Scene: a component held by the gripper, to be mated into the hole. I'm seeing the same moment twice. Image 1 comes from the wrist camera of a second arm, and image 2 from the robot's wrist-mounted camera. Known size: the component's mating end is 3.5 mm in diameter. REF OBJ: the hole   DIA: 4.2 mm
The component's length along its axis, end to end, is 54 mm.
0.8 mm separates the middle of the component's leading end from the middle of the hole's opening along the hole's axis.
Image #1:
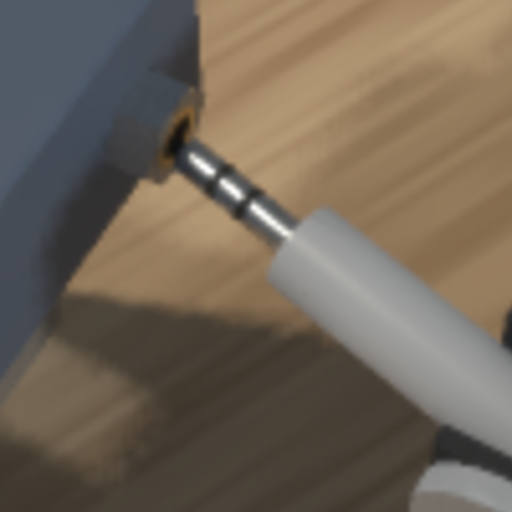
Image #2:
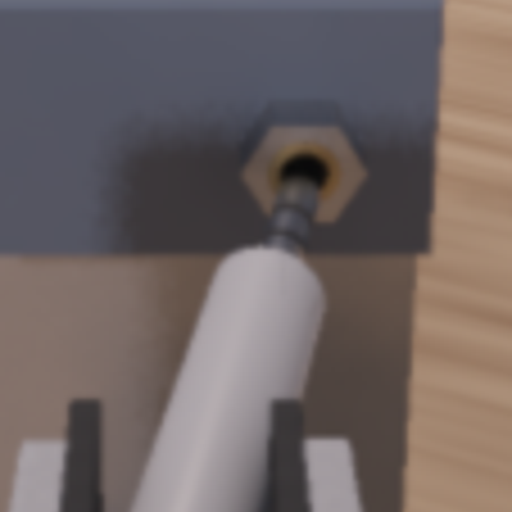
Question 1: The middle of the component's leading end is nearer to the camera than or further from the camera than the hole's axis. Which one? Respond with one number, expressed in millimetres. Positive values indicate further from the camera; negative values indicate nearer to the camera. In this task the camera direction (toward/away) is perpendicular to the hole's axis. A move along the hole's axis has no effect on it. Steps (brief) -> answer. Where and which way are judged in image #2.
Image #2: tip at (300, 192), hole at (304, 174)
Image #1: tip at (183, 151), hole at (176, 137)
Let g be the gap along the axis, d the offset away from image #2's camera, and s the offset to the right in image #2
s ≈ -0.5 mm
In image #2 it looks 1.4 mm out along the axis: 0.53 g + 0.85 d = 1.4
In image #1 it looks 1.1 mm out along the axis: 0.95 g + 0.28 d + 0.11 s = 1.1
Solving: g = 0.9 mm, d = 1.1 mm
So: 1.1
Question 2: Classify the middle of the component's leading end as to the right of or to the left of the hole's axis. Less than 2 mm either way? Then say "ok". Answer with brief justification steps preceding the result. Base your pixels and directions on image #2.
Tip at (300, 192), hole at (304, 174)
Gap along the axis ≈ 0.8 mm
Pushed straight in, it lands at (299, 187)
Its miss has a component of 5.9 px to the left
Scale that way ≈ 12.2 px/mm
Offset = 5.9 / 12.2 = 0.5 mm
So: ok
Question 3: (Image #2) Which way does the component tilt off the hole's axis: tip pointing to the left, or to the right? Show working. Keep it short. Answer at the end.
Tip at (300, 192)
30 mm back along its center line: (223, 440)
If it were straight, that would be at (326, 442)
The difference has a component of 102.5 px to the left
At about 15.02 px/mm, that's 102.5 / 15.02 = 6.8 mm
Its rear end leans asin(6.8 / 30) = 13° that way, so its tip points to the right
So: right
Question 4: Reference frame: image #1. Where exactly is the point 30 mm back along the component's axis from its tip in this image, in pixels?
(442, 361)
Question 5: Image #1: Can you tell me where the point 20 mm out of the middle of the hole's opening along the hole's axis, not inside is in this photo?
(377, 234)
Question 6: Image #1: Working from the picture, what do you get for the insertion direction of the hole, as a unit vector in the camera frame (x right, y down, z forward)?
[-0.87, -0.42, 0.26]
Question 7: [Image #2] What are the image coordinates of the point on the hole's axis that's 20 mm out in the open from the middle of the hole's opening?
(320, 325)
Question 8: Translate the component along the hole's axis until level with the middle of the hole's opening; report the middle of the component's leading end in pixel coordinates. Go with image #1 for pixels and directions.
(175, 147)
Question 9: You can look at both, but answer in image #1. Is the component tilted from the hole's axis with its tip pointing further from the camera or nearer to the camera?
further
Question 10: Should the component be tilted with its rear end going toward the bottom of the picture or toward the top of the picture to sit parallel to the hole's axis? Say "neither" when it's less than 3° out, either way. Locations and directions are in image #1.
up
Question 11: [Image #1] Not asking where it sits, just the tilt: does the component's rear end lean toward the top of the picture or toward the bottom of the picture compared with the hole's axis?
down
